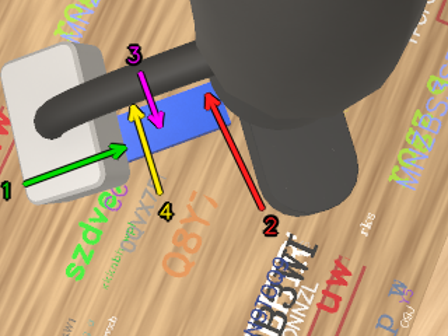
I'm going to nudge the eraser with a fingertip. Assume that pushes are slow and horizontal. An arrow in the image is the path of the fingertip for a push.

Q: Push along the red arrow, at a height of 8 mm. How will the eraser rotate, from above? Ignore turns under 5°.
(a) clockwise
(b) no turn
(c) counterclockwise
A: c
